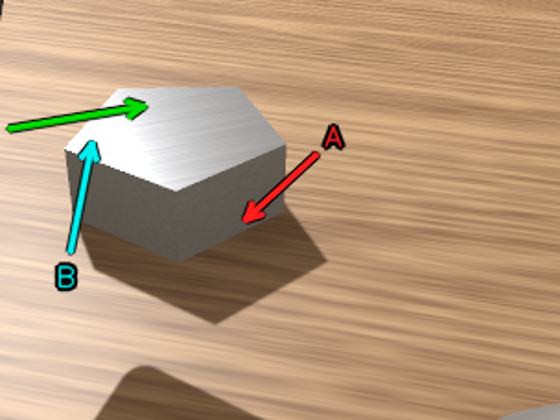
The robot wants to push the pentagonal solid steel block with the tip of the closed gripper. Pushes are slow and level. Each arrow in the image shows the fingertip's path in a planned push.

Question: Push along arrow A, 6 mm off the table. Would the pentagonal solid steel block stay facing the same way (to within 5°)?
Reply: No.
